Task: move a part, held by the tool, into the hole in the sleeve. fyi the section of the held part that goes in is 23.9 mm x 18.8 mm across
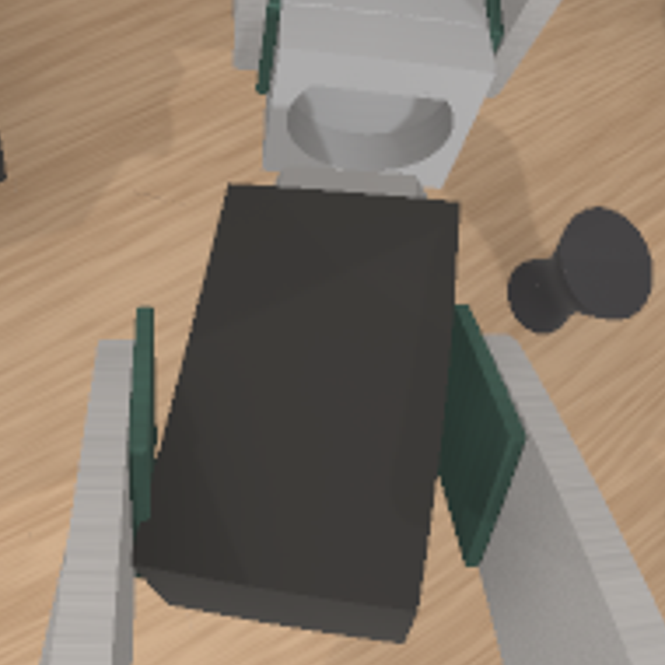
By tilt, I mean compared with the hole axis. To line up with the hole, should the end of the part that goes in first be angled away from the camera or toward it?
toward
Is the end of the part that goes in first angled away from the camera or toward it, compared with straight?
away
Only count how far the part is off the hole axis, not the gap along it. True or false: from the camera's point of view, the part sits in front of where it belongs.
True
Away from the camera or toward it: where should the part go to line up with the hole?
Away from it
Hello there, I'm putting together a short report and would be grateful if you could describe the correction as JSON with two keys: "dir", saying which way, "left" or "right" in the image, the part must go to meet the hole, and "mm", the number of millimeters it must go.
{"dir": "right", "mm": 3}
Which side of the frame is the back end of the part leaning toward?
Left
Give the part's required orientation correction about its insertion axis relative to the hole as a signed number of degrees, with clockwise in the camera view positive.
12°
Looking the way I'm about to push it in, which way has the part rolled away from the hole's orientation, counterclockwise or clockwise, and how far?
Counterclockwise, 12°.
